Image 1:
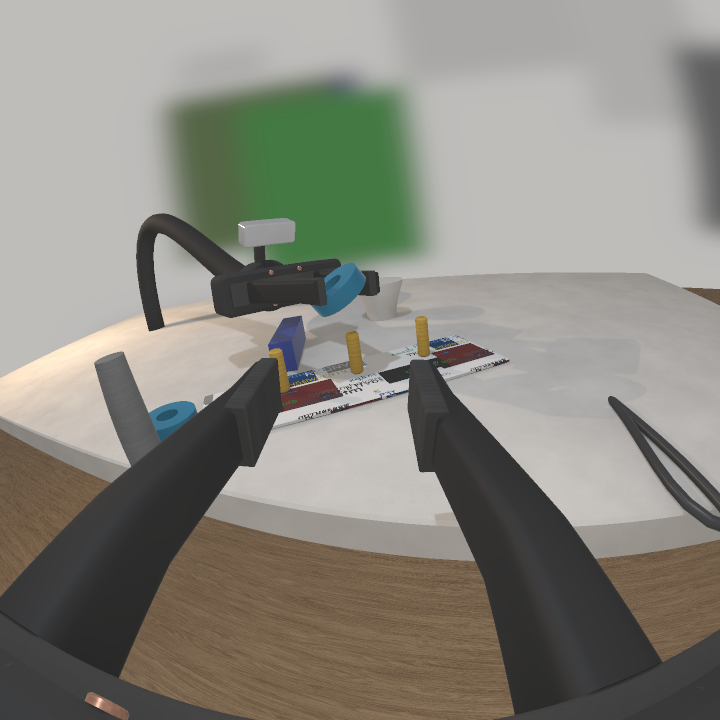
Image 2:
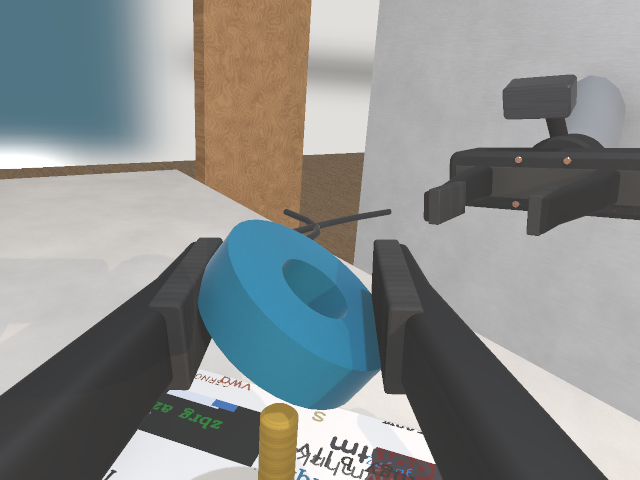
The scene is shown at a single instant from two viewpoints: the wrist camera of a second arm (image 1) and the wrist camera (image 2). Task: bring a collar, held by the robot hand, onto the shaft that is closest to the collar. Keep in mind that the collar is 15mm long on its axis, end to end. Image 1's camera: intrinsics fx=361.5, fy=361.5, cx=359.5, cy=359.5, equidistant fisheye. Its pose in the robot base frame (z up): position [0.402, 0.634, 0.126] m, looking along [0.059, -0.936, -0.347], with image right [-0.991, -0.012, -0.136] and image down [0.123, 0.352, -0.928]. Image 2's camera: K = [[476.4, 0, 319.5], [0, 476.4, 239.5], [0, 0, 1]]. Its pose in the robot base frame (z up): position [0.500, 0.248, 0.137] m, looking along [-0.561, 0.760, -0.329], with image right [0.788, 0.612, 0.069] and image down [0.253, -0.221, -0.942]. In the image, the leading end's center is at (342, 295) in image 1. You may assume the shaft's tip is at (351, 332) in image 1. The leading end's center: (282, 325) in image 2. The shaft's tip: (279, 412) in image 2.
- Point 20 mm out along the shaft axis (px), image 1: (348, 309)
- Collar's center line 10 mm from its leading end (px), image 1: (334, 287)
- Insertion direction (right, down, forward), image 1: [0.14, 0.93, 0.35]
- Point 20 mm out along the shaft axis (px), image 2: (282, 353)
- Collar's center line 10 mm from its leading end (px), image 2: (304, 300)
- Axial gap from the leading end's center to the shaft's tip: 32 mm
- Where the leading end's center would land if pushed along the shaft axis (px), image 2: (277, 425)
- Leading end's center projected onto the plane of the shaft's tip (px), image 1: (347, 331)
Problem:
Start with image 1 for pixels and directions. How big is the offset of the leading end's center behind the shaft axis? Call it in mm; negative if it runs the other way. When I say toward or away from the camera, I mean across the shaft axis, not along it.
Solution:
5
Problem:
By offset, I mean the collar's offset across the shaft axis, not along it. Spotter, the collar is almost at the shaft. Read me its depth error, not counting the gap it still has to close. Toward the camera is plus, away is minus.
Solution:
-5 mm
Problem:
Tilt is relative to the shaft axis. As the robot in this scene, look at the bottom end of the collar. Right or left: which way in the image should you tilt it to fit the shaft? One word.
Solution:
left
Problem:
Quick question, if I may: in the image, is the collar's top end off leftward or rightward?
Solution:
It is off 30° leftward.
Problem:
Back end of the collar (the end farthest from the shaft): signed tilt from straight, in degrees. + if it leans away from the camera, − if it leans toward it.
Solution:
-14°
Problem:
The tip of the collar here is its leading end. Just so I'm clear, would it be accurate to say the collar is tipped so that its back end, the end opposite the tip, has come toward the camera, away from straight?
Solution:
Yes
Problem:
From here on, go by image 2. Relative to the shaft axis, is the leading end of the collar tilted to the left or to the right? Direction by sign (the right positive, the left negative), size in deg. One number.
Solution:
-32
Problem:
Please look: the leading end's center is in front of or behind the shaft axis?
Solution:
In front
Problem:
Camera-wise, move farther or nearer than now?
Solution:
Farther
